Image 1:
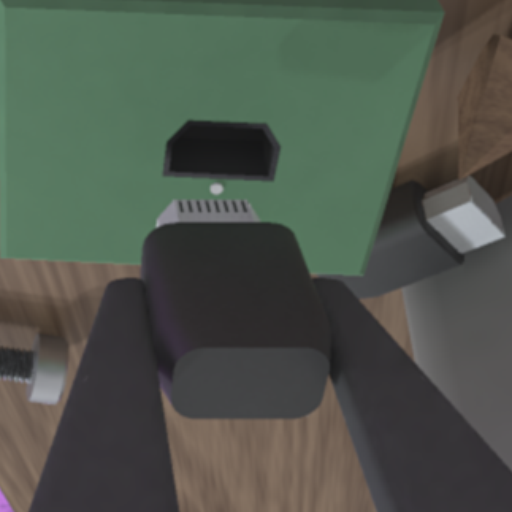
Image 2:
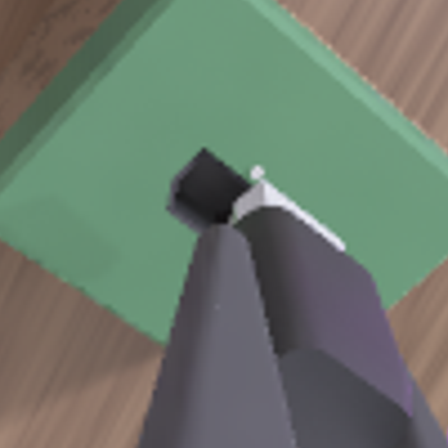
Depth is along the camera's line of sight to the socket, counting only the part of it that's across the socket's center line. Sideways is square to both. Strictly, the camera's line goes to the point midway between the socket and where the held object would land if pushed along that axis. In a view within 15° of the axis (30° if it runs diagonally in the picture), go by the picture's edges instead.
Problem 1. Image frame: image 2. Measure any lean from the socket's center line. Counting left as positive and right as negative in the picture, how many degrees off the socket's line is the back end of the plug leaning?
7°

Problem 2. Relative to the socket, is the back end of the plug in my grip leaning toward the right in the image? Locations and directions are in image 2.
No

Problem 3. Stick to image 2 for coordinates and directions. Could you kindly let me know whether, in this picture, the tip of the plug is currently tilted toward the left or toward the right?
The tip is tilted toward the right.

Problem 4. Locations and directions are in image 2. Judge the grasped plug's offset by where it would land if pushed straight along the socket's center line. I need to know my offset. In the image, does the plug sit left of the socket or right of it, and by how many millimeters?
Right of it, 6 mm
